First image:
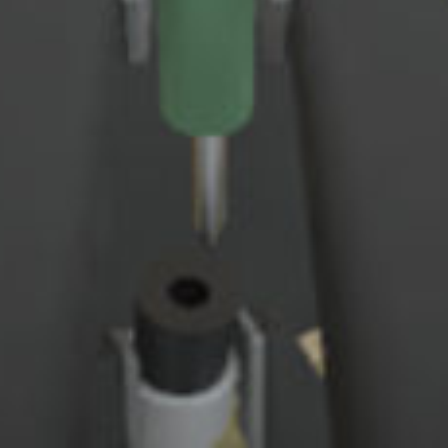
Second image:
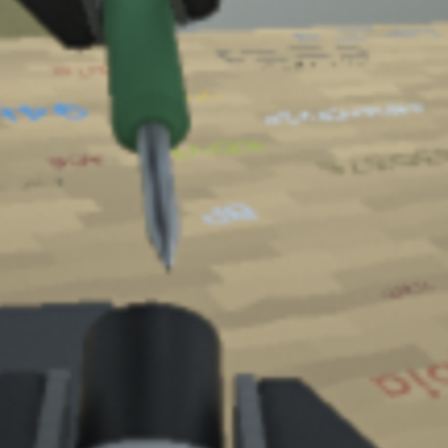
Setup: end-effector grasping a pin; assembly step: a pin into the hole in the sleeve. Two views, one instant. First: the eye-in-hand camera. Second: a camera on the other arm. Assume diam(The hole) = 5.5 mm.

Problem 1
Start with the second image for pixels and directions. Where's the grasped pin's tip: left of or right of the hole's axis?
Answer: right
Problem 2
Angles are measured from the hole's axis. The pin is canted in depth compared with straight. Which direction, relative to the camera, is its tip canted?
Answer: Toward the camera
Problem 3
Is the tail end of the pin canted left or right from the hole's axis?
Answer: left
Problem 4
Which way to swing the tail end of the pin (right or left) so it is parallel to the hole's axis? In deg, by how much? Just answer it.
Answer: right, 5.0 degrees
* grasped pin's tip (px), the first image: (208, 245)
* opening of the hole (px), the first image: (189, 292)
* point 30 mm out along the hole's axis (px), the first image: (210, 136)
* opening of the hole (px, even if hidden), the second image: (152, 348)
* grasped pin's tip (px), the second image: (168, 268)
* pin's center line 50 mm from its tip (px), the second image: (137, 13)
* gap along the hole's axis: 10.3 mm
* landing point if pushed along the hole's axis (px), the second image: (167, 345)
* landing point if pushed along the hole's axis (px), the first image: (201, 292)
